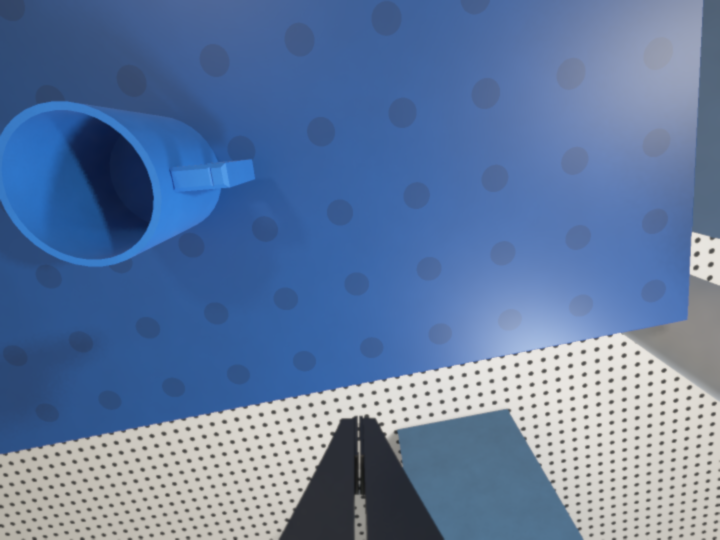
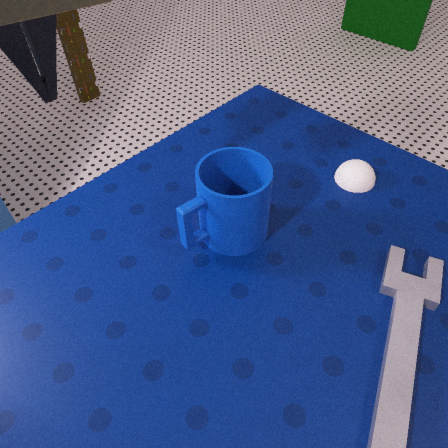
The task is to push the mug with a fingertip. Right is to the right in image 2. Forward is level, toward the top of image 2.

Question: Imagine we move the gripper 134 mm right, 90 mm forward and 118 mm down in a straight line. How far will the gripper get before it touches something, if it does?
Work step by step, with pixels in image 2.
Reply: Path of the gripper's tip: (49, 98) to (227, 148)
Height above the table: 178 mm to 60 mm
Nothing is in the way.
Answer: All the way
